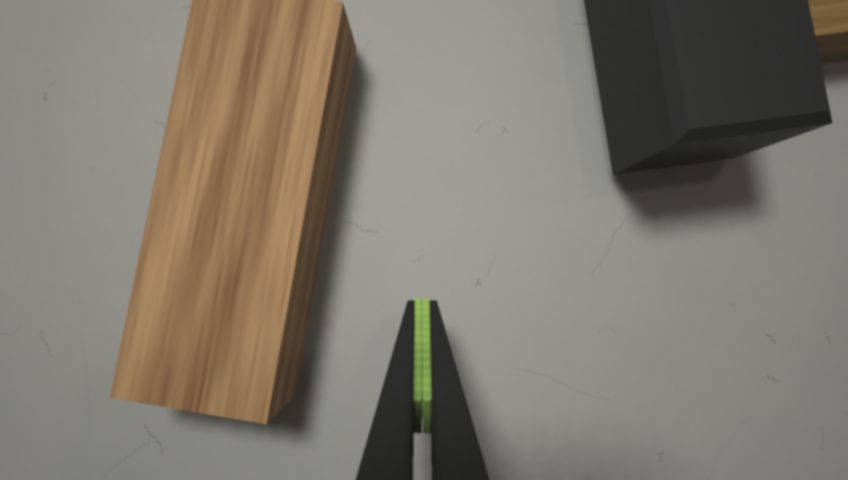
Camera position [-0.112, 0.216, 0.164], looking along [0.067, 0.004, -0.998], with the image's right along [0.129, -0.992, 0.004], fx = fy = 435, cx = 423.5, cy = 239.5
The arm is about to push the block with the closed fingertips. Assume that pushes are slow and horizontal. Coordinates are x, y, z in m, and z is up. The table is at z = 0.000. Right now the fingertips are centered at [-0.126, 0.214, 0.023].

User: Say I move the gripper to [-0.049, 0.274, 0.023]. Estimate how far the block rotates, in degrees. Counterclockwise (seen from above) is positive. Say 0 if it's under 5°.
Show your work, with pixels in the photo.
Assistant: The push goes from [422, 314] to [274, 58].
In the photo, it goes mostly up.
The center of mass is at [248, 201]. Projected to the push's height, it's at [238, 196].
The push's line passes right of the center of mass.
Pushing up, right of the center of mass, turns it counterclockwise.
Answer: 19

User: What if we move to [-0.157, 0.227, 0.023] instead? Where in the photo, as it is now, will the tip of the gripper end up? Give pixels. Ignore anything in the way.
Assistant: [368, 407]
